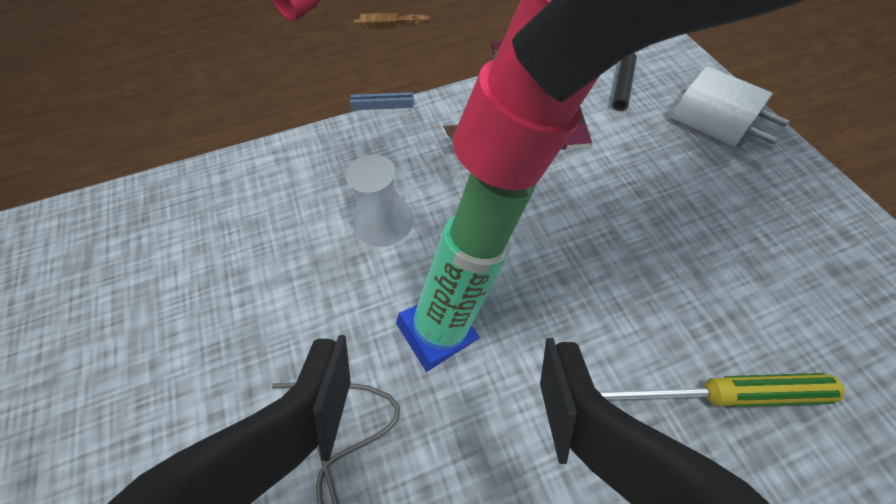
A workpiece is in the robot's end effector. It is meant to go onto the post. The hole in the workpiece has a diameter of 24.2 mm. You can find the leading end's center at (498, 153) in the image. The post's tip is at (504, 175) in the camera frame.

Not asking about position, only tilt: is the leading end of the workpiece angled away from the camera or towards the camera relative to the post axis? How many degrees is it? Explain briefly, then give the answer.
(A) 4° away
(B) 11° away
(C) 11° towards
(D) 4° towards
Leading end at (498, 153)
20 mm back along its center line: (526, 102)
If it were straight, that would be at (521, 97)
The difference has a component of 2.4 px towards the camera
At about 1.69 px/mm, that's 2.4 / 1.69 = 1.4 mm
Its tail end leans asin(1.4 / 20) = 4° that way, so its leading end points away from the camera
So: A
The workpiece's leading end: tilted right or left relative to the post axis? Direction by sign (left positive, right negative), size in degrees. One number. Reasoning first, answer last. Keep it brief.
Leading end at (498, 153)
20 mm back along its center line: (526, 102)
If it were straight, that would be at (521, 97)
The difference has a component of 7.0 px right
At about 3.55 px/mm, that's 7.0 / 3.55 = 2.0 mm
Its tail end leans asin(2.0 / 20) = 6° that way, so its leading end points left
So: 6
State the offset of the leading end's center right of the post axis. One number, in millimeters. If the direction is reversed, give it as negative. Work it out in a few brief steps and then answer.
Leading end at (498, 153), post at (504, 175)
Gap along the axis ≈ 10.5 mm
Pushed straight on, it lands at (488, 178)
Its miss has a component of 13.4 px left
Scale that way ≈ 2.98 px/mm
Offset = 13.4 / 2.98 = 4.5 mm
So: -4.5
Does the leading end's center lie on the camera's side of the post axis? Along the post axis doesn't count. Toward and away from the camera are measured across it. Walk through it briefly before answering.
Leading end at (498, 153), post at (504, 175)
Gap along the axis ≈ 10.5 mm
Pushed straight on, it lands at (488, 178)
Its miss has a component of 9.5 px towards the camera
Scale that way ≈ 1.79 px/mm
Offset = 9.5 / 1.79 = 5.3 mm
So: yes
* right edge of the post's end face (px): (535, 187)
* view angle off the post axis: 54°
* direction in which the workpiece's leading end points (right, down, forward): [-0.31, 0.56, 0.77]
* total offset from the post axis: 6.9 mm
